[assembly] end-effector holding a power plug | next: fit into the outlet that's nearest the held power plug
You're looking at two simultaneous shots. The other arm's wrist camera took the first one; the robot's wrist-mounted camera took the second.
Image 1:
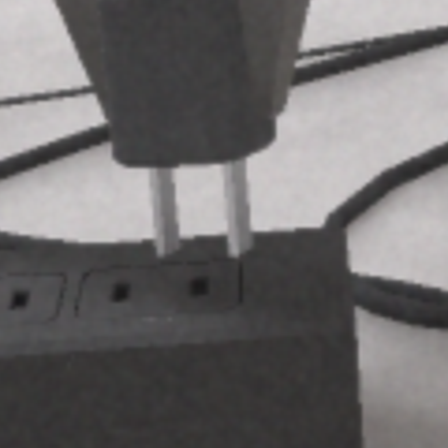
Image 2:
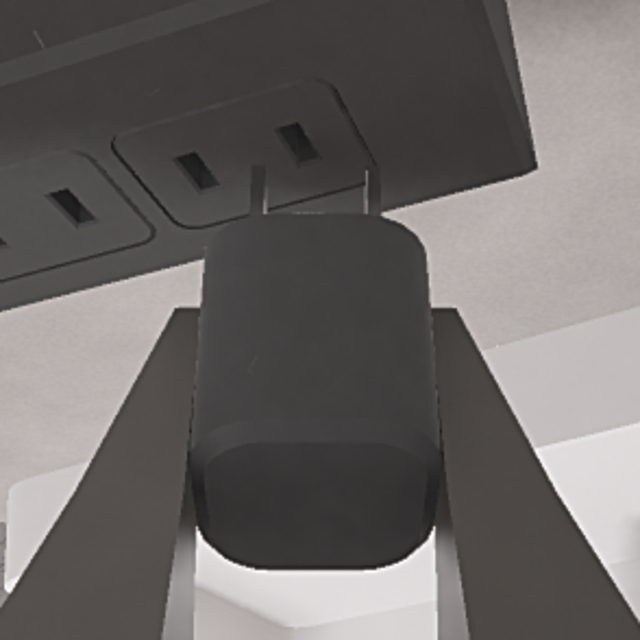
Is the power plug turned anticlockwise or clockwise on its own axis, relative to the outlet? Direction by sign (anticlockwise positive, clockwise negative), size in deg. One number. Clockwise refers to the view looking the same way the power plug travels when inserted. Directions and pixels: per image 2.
-20
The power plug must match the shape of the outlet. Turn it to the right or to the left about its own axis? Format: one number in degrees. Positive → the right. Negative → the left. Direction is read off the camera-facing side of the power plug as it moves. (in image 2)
-20
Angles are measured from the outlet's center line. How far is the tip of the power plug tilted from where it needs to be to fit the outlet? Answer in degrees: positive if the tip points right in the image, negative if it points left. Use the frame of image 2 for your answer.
+4°
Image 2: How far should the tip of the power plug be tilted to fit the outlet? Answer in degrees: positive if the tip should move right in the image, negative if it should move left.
-4°
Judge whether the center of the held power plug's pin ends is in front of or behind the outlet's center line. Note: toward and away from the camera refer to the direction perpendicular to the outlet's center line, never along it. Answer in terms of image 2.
In front
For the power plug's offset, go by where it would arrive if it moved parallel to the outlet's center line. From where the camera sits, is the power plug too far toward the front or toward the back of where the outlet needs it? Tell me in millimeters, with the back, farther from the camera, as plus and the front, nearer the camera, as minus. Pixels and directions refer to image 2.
-2 mm
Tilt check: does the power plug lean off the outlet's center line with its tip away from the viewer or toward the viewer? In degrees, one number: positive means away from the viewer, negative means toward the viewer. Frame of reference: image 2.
10
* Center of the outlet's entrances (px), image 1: (160, 289)
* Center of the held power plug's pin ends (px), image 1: (205, 254)
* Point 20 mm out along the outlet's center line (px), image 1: (147, 172)
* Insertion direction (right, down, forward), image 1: [0.09, 0.89, 0.45]
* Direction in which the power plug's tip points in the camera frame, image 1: [0.09, 0.96, 0.26]
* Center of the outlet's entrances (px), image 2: (248, 159)
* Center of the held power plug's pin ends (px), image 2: (315, 183)
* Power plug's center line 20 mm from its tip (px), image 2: (315, 320)
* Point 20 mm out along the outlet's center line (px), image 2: (256, 308)
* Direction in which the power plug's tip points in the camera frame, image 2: [0.00, -0.79, 0.62]
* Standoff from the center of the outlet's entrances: 6 mm
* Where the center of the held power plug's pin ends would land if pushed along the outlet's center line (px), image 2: (312, 143)
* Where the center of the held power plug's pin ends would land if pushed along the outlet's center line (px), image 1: (208, 286)
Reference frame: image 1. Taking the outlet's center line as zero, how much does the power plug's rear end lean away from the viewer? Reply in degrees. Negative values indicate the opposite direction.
11
